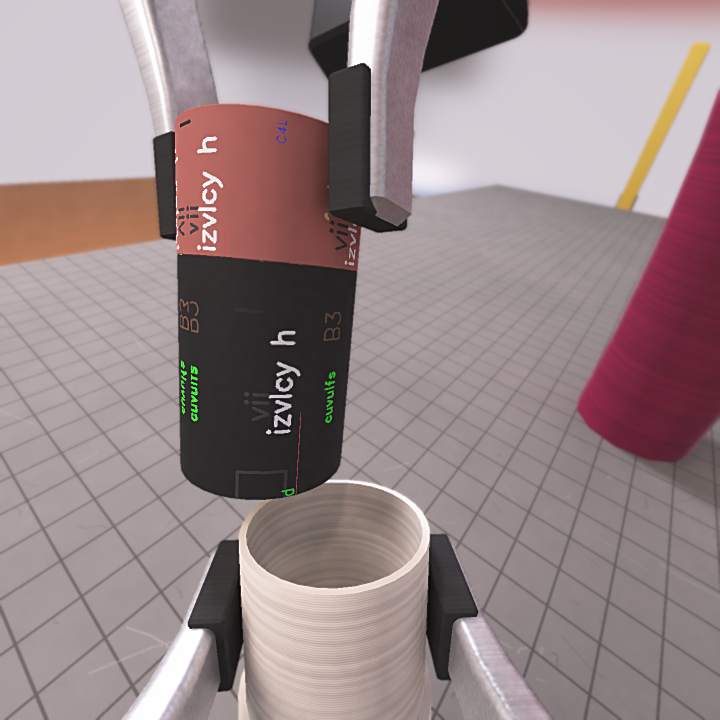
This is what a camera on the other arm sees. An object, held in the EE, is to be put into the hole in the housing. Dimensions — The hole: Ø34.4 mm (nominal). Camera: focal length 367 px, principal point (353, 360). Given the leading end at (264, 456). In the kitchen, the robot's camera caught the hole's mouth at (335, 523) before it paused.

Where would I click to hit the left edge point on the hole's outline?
(246, 531)

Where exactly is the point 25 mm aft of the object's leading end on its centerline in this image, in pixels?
(269, 342)

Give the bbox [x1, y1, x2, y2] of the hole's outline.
[246, 482, 422, 588]

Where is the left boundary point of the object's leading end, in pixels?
(183, 455)

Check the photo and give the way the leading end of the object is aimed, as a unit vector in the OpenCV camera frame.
[-0.09, 0.97, 0.21]

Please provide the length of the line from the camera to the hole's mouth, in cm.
8.0 cm

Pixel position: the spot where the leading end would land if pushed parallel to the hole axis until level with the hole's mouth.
(266, 503)

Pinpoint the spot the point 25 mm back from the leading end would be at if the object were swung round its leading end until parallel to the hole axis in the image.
(260, 340)

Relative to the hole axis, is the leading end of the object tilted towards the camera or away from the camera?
away

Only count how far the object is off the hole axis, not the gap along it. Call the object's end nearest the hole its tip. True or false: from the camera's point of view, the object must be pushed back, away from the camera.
False

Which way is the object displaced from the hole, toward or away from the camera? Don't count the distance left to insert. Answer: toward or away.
away

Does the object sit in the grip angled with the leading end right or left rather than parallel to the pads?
left

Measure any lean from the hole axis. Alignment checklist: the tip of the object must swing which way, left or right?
right
